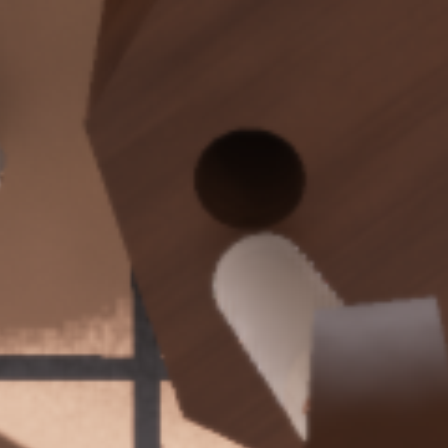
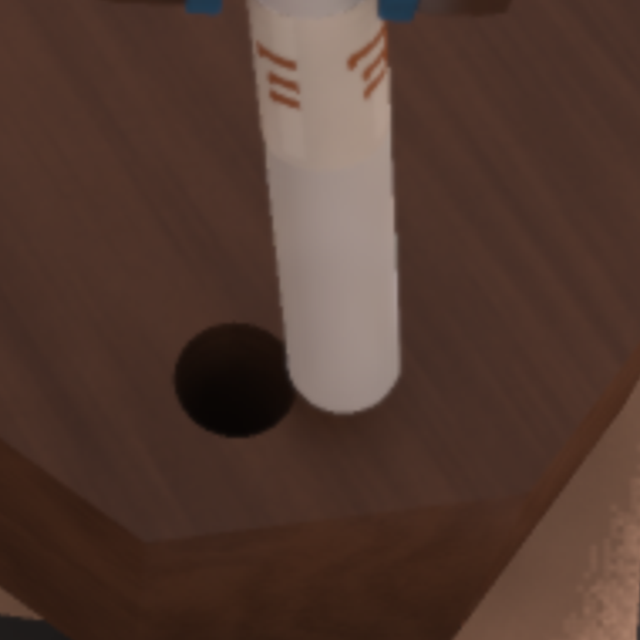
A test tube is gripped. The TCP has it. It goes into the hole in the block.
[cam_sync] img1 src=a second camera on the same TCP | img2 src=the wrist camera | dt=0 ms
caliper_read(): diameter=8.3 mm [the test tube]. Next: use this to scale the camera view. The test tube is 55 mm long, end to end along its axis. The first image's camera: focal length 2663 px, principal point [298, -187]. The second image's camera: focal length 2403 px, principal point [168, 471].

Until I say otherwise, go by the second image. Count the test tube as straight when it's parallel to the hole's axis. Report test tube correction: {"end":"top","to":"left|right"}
{"end":"top","to":"right"}
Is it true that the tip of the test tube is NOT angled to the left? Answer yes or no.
yes
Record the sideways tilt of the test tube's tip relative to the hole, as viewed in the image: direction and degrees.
Right, 11°
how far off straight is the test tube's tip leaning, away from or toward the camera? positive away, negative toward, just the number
-12°
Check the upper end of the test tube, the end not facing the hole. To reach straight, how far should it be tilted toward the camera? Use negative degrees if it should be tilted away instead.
12°
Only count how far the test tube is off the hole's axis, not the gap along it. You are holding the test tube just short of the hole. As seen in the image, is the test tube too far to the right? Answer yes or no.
Yes
